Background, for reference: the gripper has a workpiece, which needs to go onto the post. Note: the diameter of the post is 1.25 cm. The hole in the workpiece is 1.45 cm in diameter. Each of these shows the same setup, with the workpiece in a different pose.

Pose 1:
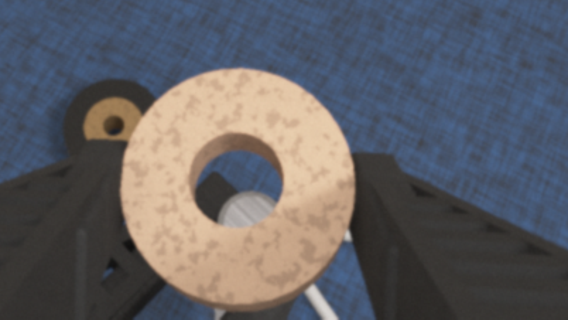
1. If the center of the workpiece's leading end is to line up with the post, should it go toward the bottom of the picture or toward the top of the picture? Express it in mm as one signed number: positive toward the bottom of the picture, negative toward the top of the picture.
1.2
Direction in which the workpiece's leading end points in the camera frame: [0.09, 0.47, 0.88]

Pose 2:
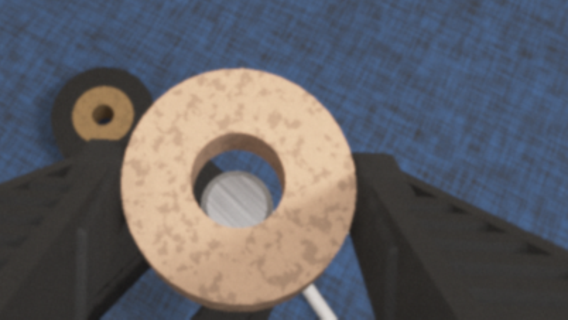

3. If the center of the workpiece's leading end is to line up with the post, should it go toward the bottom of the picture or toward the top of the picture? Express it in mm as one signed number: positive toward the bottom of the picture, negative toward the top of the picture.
0.2
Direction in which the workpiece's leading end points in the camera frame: [0.04, 0.47, 0.88]

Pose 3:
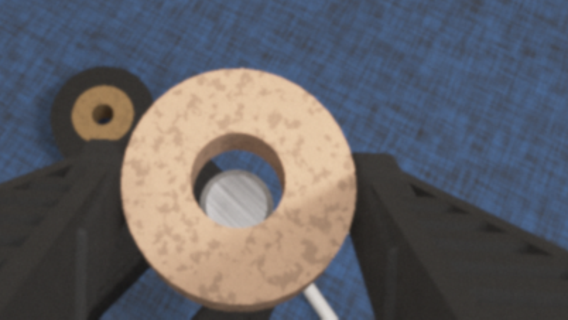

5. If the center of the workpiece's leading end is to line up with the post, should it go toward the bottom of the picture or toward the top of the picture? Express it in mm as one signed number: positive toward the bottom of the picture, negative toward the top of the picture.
0.7
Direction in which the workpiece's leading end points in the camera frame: [0.04, 0.47, 0.88]

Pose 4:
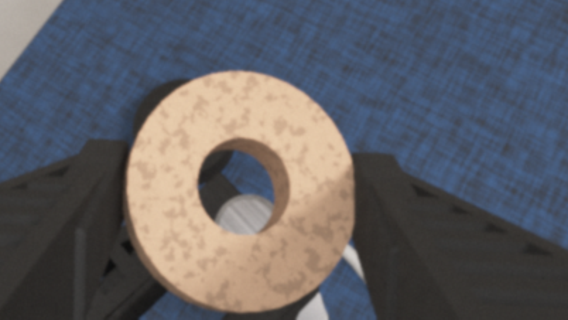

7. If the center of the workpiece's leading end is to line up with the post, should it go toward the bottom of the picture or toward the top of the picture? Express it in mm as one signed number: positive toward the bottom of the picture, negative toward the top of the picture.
2.8
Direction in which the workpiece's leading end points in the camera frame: [-0.15, 0.38, 0.91]

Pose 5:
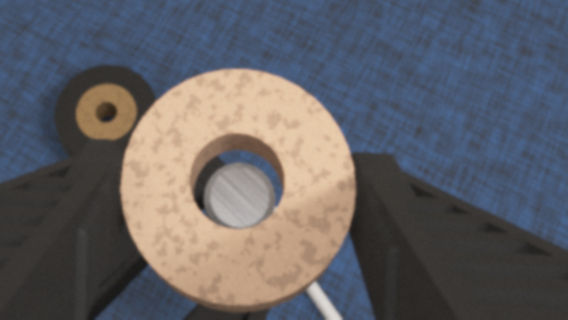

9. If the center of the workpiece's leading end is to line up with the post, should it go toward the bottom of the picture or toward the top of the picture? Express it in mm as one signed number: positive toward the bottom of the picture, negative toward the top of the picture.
-1.8
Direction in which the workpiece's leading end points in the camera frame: [0.06, 0.46, 0.89]

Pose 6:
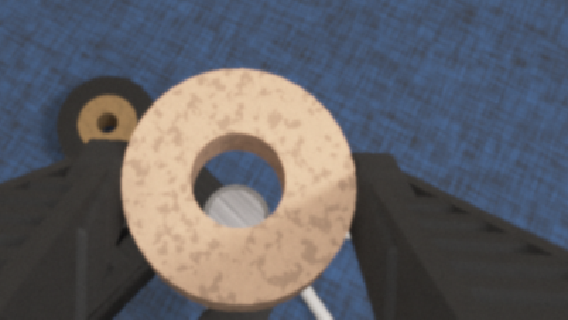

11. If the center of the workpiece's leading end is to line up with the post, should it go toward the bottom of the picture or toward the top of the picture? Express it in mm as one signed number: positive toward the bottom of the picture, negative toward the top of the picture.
0.0
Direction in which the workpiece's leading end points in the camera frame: [0.04, 0.47, 0.88]

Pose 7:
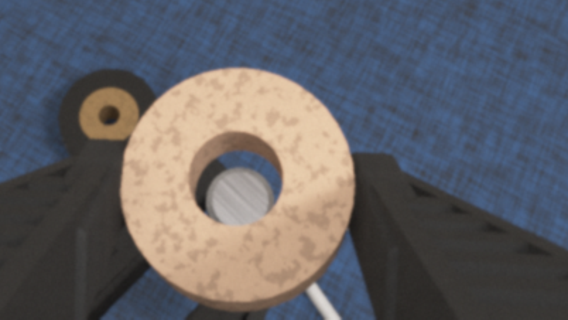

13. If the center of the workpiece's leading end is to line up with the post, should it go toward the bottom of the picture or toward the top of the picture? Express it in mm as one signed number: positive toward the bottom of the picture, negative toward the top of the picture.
-2.9
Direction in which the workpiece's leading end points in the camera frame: [0.11, 0.49, 0.86]

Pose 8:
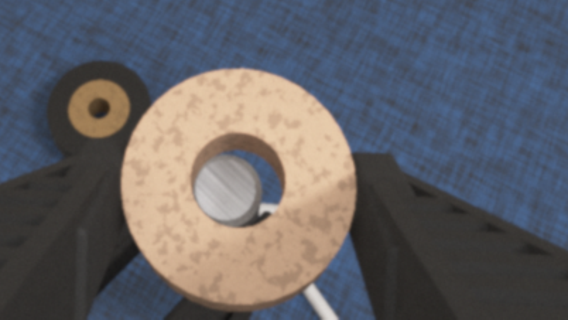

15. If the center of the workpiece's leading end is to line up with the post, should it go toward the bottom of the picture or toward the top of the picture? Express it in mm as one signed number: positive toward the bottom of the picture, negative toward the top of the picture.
-2.2
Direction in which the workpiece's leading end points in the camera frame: [0.04, 0.47, 0.88]
